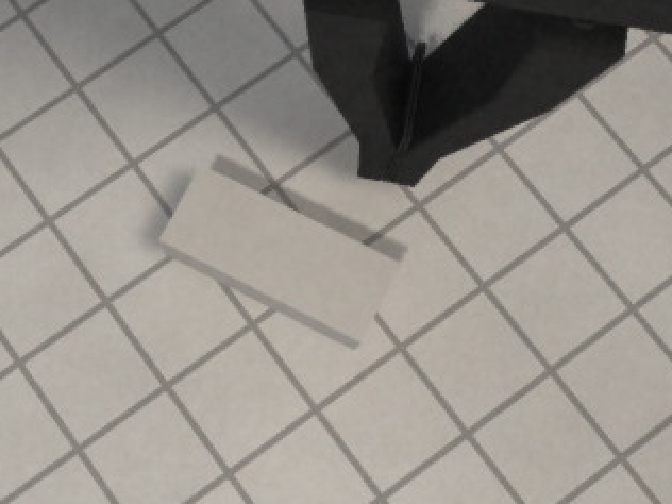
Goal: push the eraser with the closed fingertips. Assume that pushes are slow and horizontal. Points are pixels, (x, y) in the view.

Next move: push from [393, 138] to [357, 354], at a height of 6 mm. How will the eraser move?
It slides, and turns clockwise by about 50° (seen from above).
